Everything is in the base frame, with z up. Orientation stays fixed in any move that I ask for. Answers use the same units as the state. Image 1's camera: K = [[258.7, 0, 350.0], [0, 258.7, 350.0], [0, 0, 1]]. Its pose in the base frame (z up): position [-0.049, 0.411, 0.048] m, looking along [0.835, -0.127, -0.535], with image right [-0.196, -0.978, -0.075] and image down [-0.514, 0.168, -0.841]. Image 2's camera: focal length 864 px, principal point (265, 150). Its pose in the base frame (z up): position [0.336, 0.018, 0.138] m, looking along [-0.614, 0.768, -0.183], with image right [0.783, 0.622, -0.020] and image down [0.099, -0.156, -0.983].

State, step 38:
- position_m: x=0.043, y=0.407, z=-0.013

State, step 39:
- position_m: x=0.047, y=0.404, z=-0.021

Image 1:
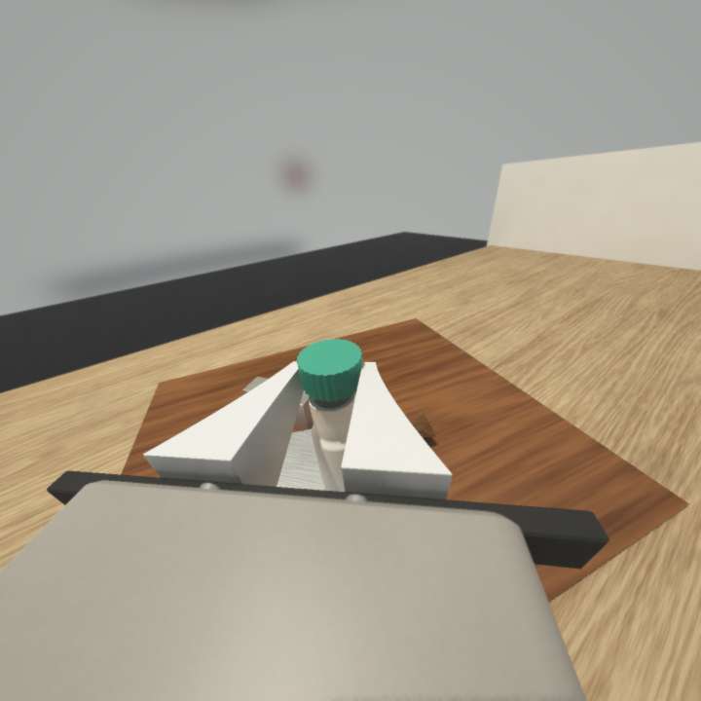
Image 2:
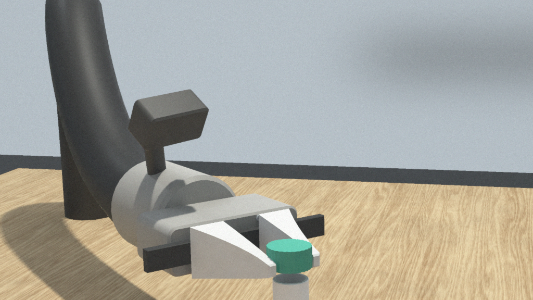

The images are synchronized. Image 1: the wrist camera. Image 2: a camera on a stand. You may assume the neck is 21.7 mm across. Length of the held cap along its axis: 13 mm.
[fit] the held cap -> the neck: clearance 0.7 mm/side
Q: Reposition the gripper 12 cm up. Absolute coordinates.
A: x=0.047, y=0.404, z=0.099
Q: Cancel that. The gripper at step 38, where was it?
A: x=0.043, y=0.407, z=-0.013
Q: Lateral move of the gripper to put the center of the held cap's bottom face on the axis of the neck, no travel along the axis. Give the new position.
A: x=0.047, y=0.405, z=-0.021
